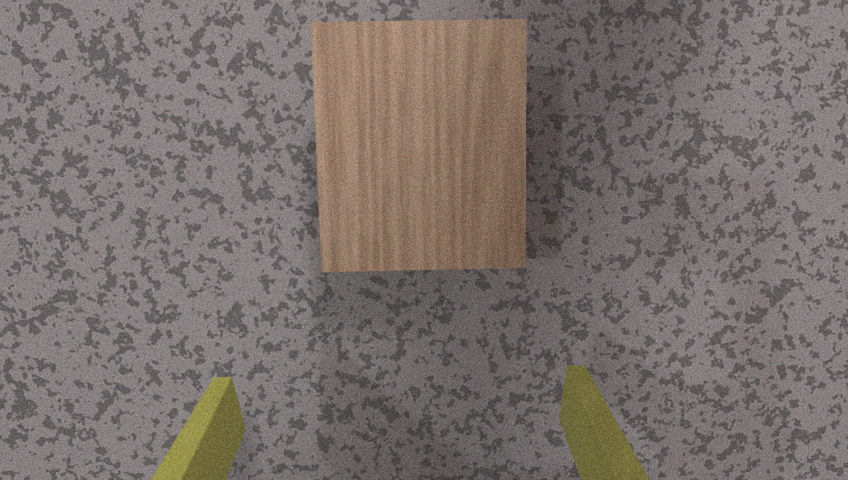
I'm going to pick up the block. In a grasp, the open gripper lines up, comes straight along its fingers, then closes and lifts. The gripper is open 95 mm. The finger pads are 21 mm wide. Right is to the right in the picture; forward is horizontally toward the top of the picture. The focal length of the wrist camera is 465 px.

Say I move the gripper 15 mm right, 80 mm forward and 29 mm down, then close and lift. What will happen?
It's held firmly, and lifts cleanly.

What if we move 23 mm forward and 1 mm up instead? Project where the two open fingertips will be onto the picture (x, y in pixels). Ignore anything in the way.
(234, 328) and (565, 318)

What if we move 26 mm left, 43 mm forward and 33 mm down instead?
(195, 245) and (464, 237)

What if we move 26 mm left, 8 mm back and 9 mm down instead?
(169, 414) and (471, 403)

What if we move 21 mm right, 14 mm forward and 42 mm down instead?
(335, 317) and (584, 309)

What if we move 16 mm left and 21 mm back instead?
(187, 470) and (506, 459)
